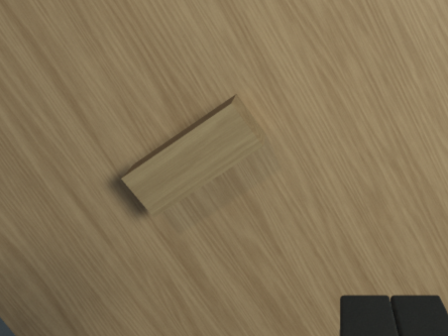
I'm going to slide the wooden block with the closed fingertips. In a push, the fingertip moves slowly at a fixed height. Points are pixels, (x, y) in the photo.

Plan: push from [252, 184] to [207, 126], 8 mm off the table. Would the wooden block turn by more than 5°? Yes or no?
Yes
